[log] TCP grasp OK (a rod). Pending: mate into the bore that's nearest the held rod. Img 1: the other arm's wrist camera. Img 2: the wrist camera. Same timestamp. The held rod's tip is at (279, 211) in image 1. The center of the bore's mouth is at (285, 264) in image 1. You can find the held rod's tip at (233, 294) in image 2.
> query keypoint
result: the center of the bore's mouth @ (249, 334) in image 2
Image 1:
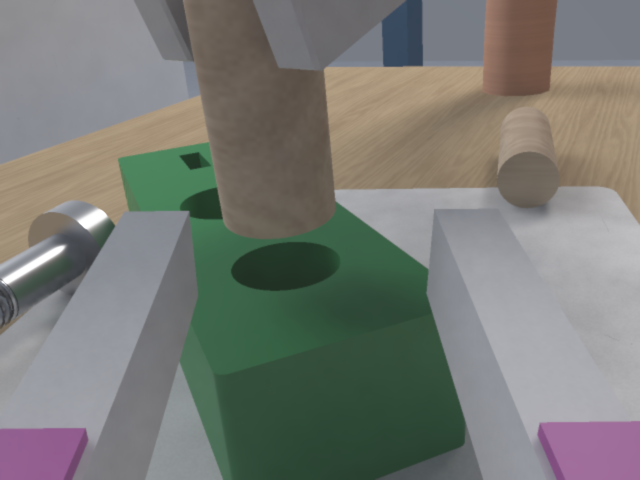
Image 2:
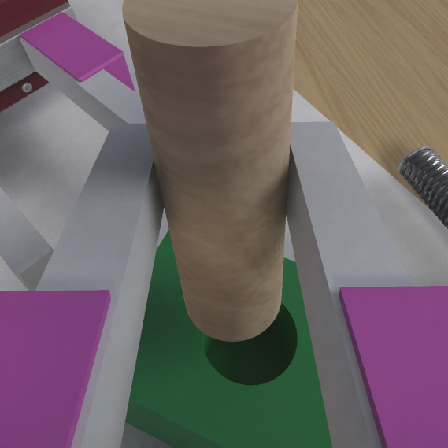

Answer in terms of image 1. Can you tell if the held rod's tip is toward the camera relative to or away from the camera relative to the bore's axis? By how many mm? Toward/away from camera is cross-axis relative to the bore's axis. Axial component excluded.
toward, 7.3 mm
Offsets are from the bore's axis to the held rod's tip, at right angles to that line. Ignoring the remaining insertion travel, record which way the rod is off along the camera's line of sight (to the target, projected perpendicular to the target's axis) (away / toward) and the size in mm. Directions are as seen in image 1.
Toward, 7.3 mm
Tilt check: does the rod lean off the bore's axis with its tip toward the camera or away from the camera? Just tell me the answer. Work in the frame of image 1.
away
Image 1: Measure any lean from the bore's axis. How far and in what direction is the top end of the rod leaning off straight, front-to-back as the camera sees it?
5° toward the camera
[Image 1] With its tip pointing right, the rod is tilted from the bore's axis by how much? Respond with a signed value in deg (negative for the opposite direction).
1
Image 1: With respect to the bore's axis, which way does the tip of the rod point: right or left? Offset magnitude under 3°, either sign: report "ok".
ok
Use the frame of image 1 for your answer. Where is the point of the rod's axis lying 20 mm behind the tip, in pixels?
(269, 137)
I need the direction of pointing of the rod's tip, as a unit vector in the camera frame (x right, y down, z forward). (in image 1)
[0.09, 0.87, 0.48]
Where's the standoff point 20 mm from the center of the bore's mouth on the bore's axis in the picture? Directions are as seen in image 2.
(251, 308)
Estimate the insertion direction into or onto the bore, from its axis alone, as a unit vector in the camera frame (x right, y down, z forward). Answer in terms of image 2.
[0.00, 0.67, 0.74]
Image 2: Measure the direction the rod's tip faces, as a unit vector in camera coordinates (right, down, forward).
[0.04, 0.72, 0.69]
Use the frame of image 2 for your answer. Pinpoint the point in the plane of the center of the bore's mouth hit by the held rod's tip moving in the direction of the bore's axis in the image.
(232, 319)
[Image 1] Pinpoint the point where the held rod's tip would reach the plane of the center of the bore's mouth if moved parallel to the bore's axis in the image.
(286, 276)
